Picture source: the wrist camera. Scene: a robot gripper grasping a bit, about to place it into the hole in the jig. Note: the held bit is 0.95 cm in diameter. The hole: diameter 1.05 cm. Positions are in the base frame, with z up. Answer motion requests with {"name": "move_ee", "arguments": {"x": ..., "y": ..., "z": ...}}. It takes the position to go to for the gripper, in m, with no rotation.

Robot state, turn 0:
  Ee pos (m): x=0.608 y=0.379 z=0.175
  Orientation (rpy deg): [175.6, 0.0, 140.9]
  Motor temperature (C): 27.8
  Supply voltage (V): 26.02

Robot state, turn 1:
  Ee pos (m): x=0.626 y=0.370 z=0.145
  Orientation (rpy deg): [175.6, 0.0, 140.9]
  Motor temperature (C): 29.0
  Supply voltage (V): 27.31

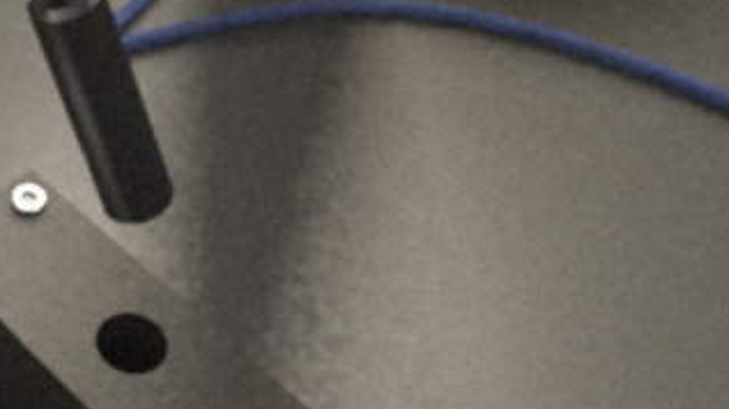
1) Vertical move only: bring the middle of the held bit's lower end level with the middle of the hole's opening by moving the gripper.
{"name": "move_ee", "arguments": {"x": 0.626, "y": 0.370, "z": 0.115}}
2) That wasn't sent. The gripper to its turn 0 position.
{"name": "move_ee", "arguments": {"x": 0.608, "y": 0.379, "z": 0.175}}
